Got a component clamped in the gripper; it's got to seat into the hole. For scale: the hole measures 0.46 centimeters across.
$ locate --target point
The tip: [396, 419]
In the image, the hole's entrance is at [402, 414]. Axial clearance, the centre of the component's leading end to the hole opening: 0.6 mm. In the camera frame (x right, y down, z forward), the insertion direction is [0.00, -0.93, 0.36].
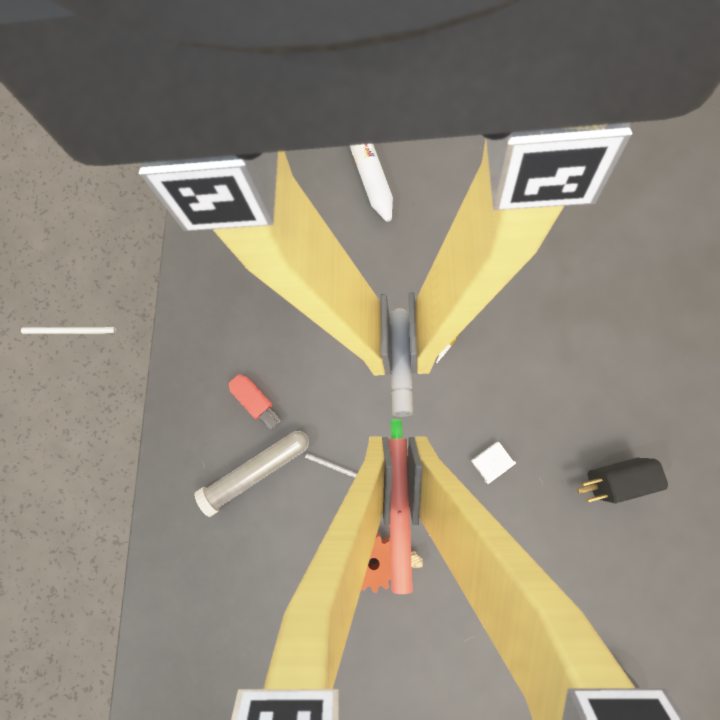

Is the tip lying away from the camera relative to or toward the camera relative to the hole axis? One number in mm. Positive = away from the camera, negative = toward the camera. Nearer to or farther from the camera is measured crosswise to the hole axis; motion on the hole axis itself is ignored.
5.2
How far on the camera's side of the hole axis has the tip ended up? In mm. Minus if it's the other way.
-5.2
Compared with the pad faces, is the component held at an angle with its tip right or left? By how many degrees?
left, 2 degrees
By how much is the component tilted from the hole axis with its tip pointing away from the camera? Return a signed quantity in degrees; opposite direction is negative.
-14
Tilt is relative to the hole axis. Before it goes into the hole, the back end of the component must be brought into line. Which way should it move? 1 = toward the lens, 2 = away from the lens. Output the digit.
1
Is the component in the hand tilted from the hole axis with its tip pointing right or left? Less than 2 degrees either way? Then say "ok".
ok
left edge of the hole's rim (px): [396, 414]
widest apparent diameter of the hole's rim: 13 px
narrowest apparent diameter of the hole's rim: 3 px
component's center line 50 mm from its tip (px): [401, 559]
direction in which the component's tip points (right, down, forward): [-0.02, -0.99, 0.14]
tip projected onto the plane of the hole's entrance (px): [396, 417]
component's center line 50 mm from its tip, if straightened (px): [399, 563]
